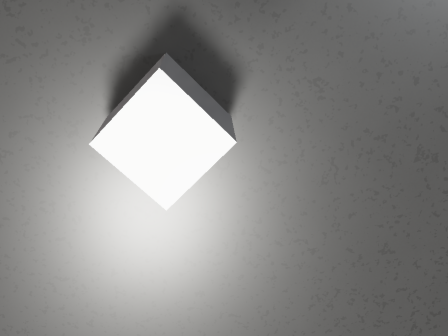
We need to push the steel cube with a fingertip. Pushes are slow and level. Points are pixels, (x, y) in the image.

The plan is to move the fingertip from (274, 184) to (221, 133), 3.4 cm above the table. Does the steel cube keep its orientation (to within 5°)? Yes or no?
No
